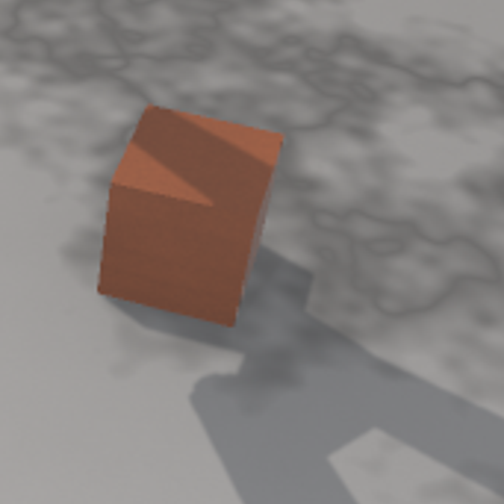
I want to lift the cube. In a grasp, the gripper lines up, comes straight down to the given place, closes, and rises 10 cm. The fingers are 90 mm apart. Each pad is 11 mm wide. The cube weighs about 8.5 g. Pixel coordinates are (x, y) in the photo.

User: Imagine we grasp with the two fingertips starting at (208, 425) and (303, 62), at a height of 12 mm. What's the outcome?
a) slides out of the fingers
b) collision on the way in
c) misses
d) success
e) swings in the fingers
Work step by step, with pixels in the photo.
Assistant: Way in: clear.
The fingers overlap it by 10 mm from their tips.
Width at the pads: 20 mm
Once gripped, the pads press on it head-on.
Weight: about 8.5 g
Center of mass: (189, 214), 9 mm horizontally from the middle of where it's gripped
The pads can hold that.
Answer: d
